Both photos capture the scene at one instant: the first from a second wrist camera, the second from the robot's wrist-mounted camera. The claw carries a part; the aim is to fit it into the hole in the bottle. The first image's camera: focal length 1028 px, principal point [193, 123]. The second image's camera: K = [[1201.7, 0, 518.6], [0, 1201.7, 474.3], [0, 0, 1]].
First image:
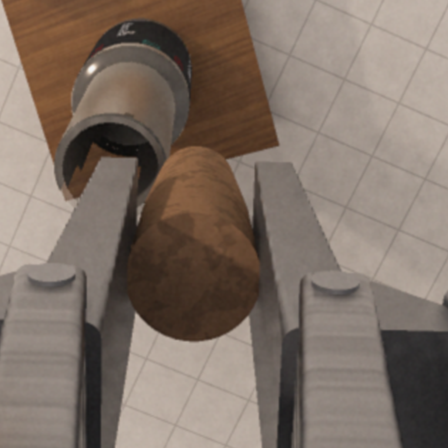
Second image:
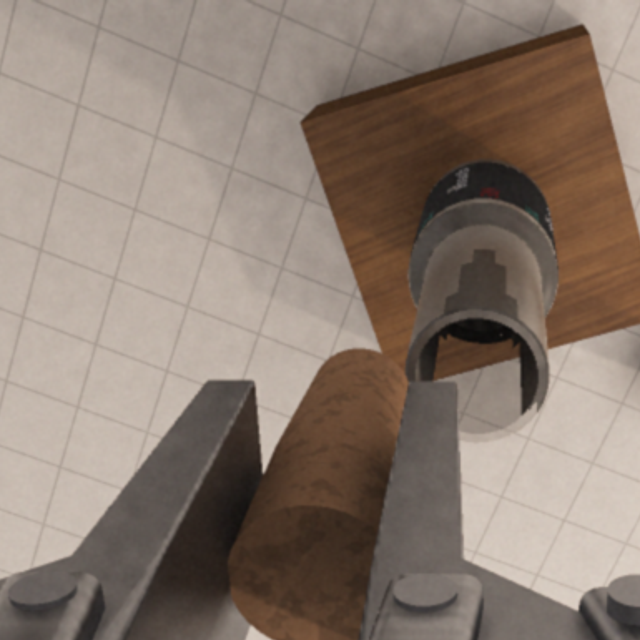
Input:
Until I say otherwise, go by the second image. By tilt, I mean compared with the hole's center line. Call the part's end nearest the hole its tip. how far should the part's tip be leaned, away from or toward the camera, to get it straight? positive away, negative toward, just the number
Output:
+3°

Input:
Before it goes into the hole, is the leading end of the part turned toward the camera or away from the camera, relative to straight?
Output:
toward

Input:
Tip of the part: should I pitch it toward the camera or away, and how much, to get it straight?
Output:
Away, 3°

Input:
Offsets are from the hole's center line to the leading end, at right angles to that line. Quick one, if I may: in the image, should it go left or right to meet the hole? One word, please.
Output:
right

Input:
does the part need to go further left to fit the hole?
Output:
no

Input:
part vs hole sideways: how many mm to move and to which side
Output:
14.9 mm, right
